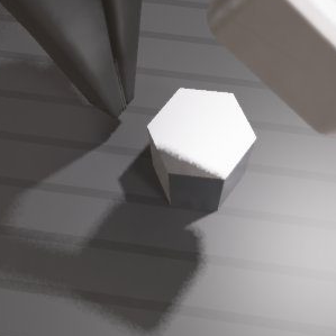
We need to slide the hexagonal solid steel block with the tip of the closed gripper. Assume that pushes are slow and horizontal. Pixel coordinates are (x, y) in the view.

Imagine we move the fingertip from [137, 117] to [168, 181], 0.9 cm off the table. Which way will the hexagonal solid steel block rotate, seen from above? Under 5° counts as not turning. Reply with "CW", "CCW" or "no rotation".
CCW
